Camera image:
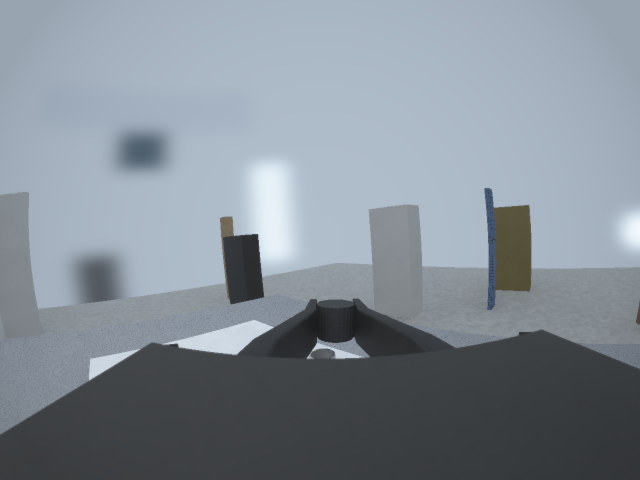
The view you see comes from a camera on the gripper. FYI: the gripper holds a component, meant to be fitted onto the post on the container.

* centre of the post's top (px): [321, 353]
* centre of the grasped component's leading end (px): [335, 336]
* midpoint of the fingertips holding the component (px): [334, 315]
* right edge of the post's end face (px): [335, 352]
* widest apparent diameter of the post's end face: 27 px
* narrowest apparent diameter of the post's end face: 12 px
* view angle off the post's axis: 63°
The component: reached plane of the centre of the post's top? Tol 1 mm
no
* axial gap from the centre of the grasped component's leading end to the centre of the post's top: 7.9 mm
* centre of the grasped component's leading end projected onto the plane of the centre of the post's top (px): [336, 348]
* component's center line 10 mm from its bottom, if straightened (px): [334, 319]
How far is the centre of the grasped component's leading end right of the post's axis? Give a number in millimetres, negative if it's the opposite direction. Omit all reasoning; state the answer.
8.4
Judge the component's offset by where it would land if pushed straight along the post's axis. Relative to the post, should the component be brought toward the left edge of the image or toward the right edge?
It should be brought toward the left edge.
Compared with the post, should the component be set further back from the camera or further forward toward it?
Further forward
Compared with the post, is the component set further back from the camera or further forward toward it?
Further back
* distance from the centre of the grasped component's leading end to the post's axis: 10.2 mm
